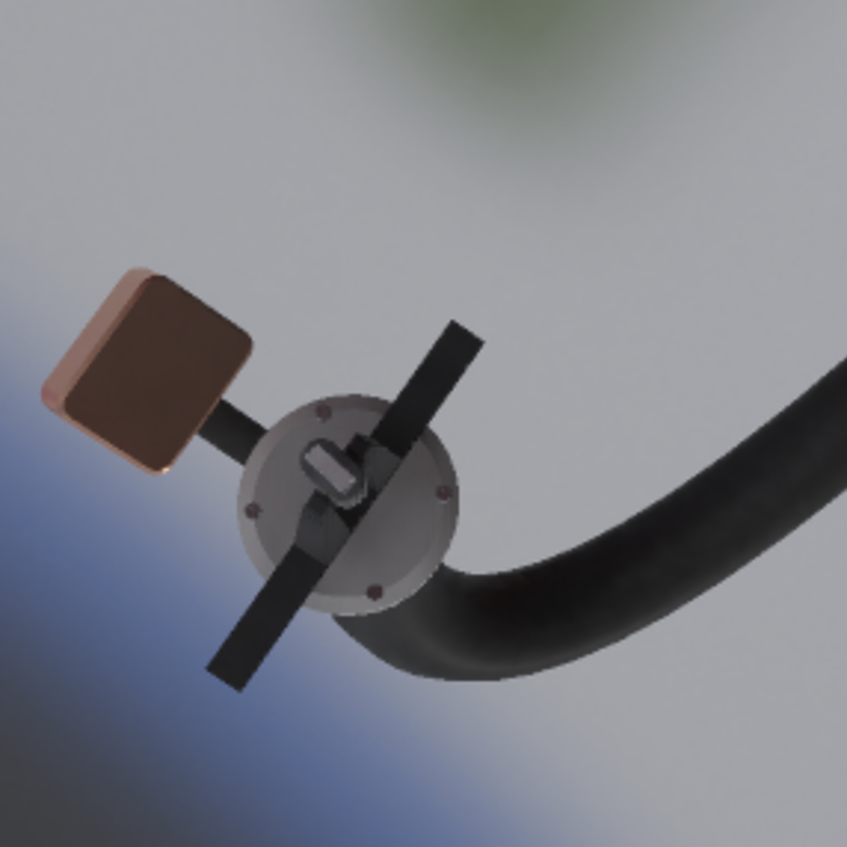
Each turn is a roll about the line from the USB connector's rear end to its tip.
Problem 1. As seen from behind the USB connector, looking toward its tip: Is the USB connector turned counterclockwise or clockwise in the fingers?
Counterclockwise
